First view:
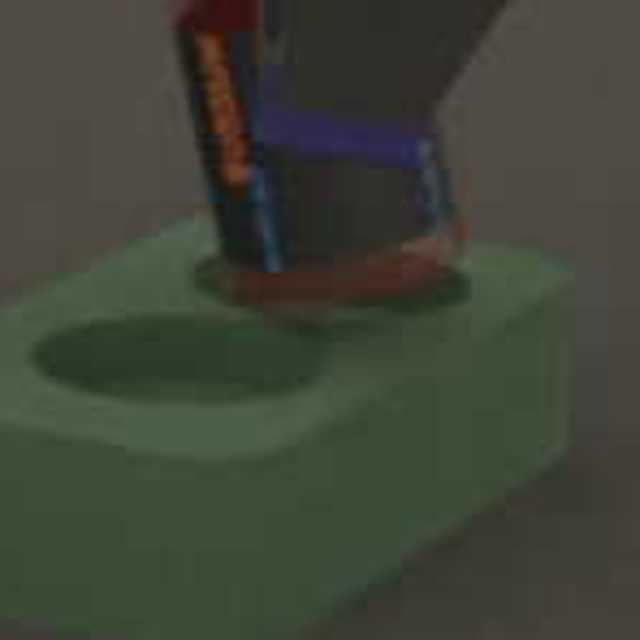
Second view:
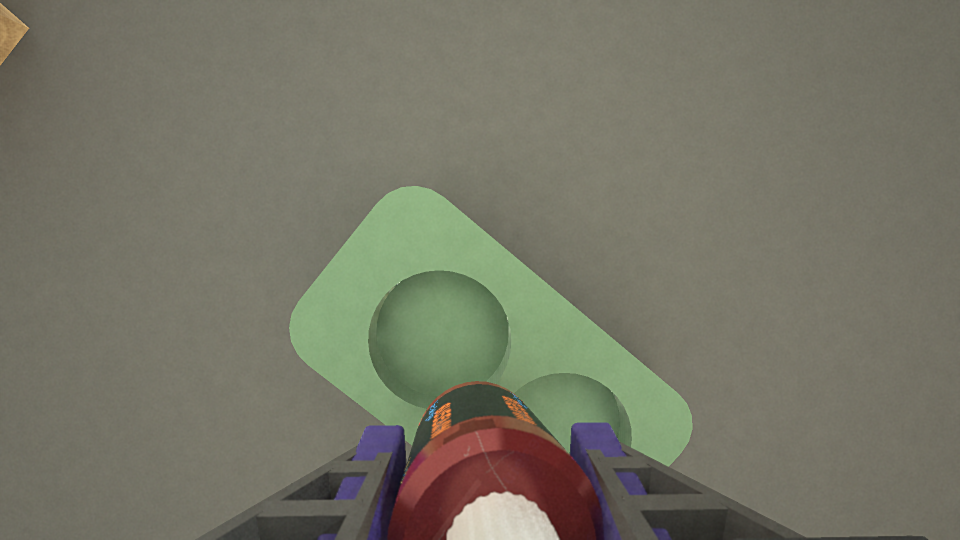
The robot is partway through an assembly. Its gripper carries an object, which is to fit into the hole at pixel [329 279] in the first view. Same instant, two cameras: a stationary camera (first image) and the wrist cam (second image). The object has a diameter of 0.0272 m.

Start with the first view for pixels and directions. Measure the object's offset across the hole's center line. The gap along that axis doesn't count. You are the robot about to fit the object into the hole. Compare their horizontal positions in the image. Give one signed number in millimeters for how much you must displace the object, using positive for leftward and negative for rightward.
+2.4 mm
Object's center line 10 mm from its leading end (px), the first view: (332, 198)
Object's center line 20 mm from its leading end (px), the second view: (484, 478)
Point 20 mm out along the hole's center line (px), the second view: (586, 497)
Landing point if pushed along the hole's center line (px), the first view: (349, 330)
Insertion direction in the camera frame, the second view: [-0.01, -0.10, 1.00]
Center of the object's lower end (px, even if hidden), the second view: (476, 442)
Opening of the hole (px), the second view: (562, 440)
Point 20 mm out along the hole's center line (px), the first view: (334, 113)
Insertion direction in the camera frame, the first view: [-0.02, 0.99, 0.12]

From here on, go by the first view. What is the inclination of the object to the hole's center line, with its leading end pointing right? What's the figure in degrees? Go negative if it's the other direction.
13
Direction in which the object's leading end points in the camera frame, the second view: [-0.08, 0.13, 0.99]
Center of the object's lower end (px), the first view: (350, 283)

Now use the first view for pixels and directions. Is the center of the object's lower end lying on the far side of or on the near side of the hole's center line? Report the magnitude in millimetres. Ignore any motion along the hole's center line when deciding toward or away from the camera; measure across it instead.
Near side, 20.7 mm

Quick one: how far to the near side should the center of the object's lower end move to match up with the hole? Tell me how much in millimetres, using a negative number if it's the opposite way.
-20.7
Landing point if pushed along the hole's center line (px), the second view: (476, 429)
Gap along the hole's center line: 5.5 mm

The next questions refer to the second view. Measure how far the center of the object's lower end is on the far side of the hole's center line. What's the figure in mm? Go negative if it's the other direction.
-7.2
